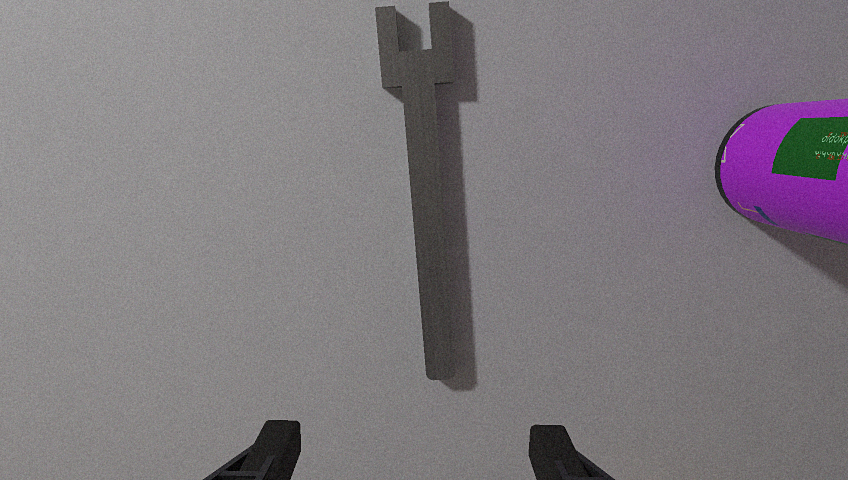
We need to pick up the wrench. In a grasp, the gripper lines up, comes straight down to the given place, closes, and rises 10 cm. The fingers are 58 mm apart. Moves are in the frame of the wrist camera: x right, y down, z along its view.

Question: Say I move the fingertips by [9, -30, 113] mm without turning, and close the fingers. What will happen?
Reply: It's held firmly, and lifts cleanly.

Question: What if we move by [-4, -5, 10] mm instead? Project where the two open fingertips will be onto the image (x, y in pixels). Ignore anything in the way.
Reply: [292, 404] and [505, 408]

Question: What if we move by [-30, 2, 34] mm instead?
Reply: [229, 402] and [412, 406]

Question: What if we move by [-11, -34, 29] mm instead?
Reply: [286, 293] and [475, 297]
